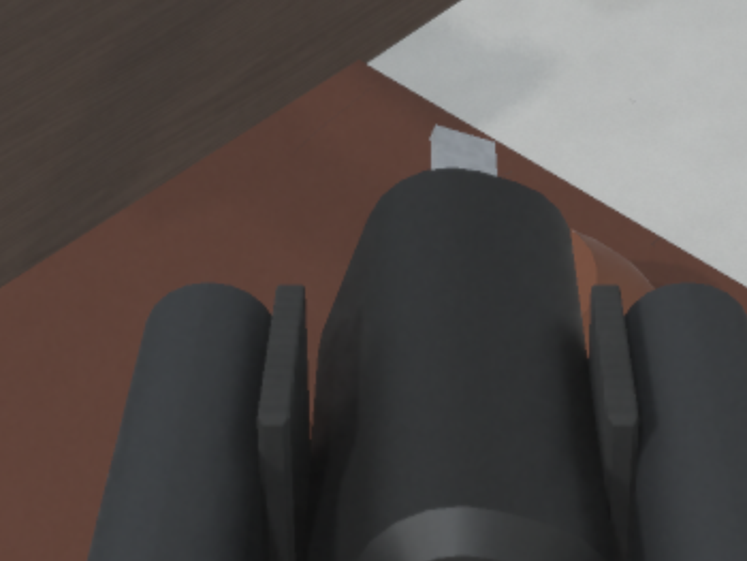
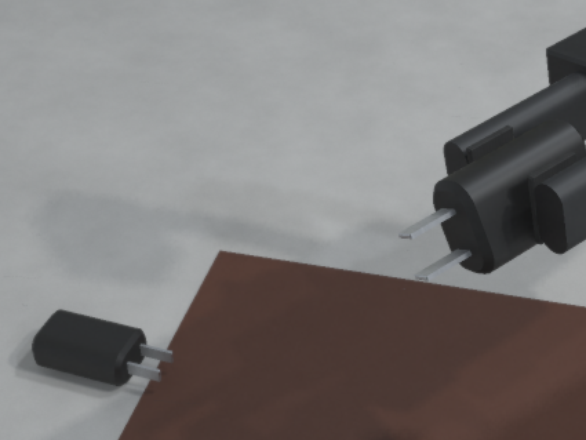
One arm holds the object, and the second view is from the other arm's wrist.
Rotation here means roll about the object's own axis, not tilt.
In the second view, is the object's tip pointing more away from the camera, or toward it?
toward

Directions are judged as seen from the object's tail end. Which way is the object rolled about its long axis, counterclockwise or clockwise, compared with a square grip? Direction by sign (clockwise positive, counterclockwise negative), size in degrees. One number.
19.6

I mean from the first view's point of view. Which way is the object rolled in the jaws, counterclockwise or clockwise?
clockwise

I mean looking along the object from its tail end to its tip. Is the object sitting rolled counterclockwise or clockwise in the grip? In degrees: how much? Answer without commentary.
clockwise, 19.6°
